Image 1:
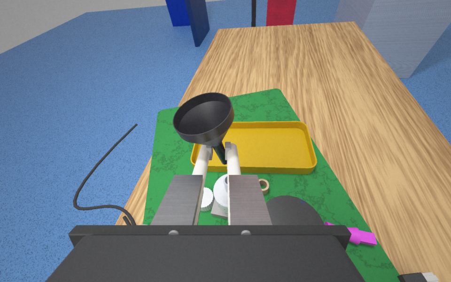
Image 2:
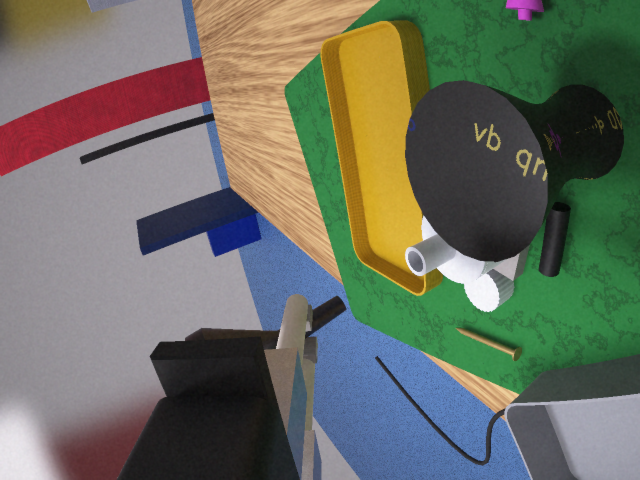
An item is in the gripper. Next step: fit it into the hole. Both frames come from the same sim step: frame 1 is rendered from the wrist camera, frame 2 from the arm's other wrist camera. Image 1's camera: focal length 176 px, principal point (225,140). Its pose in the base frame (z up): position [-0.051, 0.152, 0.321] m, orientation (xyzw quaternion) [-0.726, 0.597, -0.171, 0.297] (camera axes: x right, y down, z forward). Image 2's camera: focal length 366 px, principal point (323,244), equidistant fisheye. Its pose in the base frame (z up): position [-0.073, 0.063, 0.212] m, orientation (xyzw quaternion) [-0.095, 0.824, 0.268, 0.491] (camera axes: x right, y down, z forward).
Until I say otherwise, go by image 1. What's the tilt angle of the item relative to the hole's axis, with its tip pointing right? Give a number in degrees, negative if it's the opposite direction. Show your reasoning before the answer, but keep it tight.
Tip at (225,161)
50 mm back along its center line: (212,134)
If it were straight, that would be at (220,134)
The difference has a component of 7.5 px left
At about 0.99 px/mm, that's 7.5 / 0.99 = 7.6 mm
Its back end leans asin(7.6 / 50) = 9° that way, so its tip points right
=> 9
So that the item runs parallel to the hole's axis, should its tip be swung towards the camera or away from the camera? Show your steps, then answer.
If it were straight, the item would be seen about 34° from end-on
It's seen about 37° from end-on
Its back end leans 37 - 34 = 3° away from the camera, so its tip points towards the camera
=> Away
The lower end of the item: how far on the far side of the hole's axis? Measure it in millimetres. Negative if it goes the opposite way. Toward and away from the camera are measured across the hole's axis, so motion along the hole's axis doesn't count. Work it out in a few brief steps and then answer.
Image 1: tip at (225,161), hole at (229,179)
Image 2: tip at (341,302), hole at (415,261)
Let g be the gap along the axis, d the offset away from image 1's camera, and s the offset to the right in image 1
s ≈ -0.7 mm
In image 1 it looks 22.9 mm out along the axis: 0.46 g + 0.89 d = 22.9
In image 2 it looks 46.3 mm out along the axis: 0.83 g + 0.52 d - 0.21 s = 46.3
Solving: g = 58.4 mm, d = -4.5 mm
=> -4.5
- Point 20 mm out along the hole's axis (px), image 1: (228,173)
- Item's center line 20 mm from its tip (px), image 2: (311,322)
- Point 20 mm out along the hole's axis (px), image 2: (390,273)
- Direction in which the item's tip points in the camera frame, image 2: [0.82, -0.48, 0.31]
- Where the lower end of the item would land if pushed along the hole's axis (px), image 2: (420,263)
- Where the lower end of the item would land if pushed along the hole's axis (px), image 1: (229,182)
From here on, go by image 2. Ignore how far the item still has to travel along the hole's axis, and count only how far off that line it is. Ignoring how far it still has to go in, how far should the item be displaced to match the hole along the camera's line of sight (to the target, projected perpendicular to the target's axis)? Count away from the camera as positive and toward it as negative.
+4.2 mm
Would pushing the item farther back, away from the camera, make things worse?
No
